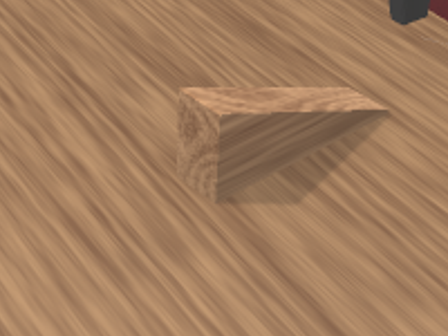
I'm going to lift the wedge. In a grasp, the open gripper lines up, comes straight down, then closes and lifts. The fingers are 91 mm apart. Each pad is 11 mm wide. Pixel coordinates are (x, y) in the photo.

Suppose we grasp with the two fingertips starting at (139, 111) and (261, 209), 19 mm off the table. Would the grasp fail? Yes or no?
No
